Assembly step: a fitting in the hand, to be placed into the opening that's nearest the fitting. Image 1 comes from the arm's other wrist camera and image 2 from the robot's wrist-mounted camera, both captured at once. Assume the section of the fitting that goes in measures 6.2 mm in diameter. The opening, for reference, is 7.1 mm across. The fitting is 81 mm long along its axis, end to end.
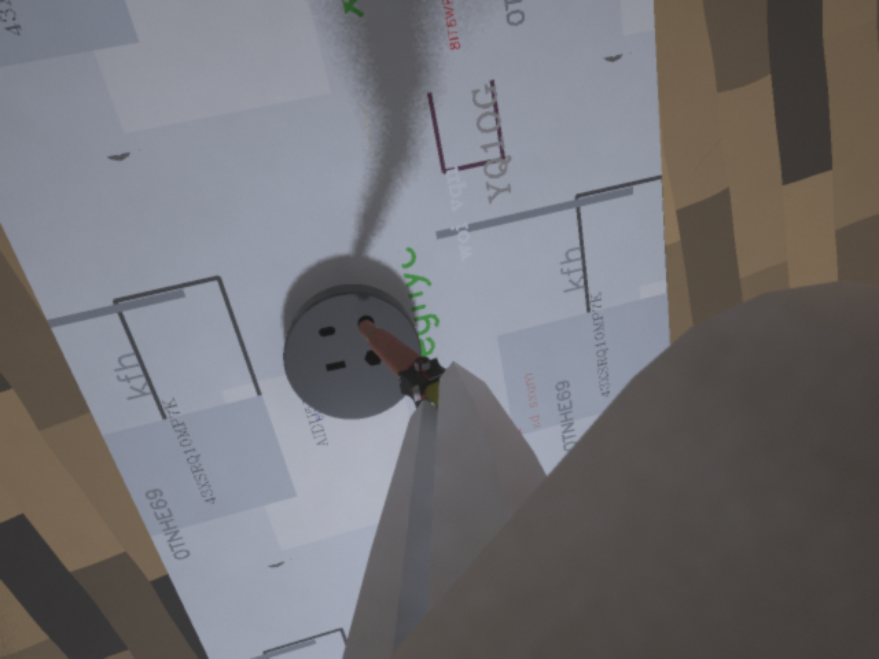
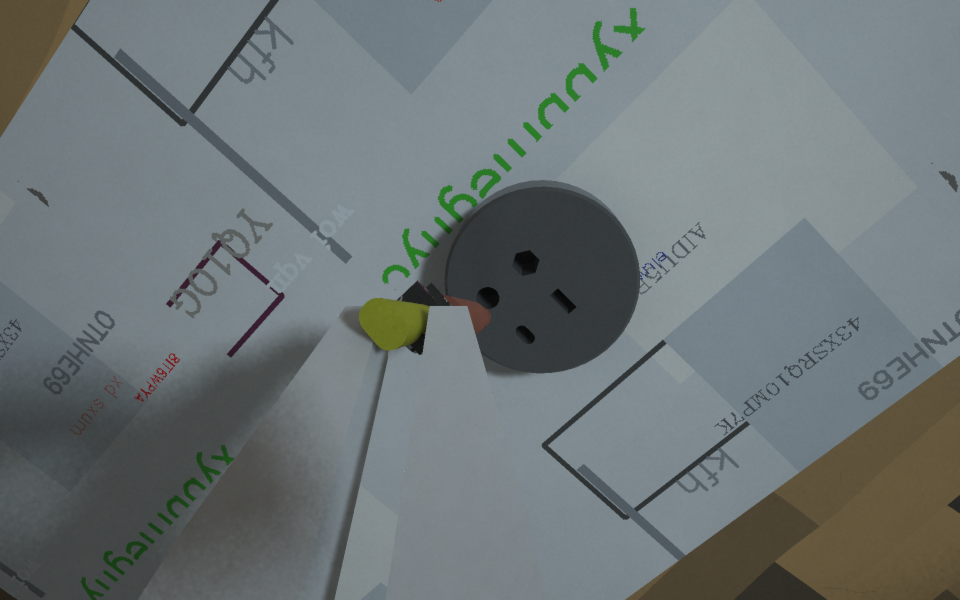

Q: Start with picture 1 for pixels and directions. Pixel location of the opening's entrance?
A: [365, 323]

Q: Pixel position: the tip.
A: [365, 327]

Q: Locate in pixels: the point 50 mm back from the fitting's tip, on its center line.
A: [425, 380]

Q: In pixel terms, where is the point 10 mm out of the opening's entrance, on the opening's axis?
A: [367, 330]

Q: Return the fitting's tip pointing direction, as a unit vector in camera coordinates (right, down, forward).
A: [-0.50, -0.35, 0.80]

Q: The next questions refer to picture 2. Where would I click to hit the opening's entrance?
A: [487, 298]

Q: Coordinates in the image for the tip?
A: [480, 317]

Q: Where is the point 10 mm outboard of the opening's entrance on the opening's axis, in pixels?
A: [485, 308]

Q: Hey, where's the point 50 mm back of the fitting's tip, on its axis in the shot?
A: [434, 320]

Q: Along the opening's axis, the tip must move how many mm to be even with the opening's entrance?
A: 12 mm

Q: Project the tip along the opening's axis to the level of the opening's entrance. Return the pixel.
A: [483, 303]

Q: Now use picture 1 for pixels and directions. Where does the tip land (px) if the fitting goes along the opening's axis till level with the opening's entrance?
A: [364, 318]

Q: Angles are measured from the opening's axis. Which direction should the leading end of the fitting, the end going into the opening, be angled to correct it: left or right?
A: right

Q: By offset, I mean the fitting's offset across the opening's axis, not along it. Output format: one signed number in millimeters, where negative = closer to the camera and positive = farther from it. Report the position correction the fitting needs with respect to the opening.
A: 2

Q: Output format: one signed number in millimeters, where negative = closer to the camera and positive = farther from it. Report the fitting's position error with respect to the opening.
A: -2

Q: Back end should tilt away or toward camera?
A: toward

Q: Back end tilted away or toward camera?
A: away

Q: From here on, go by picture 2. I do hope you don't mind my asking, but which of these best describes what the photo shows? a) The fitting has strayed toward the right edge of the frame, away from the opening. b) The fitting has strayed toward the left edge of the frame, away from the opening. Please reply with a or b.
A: b

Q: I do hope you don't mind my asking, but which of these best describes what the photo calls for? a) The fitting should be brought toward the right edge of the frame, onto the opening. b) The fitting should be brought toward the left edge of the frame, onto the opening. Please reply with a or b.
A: a
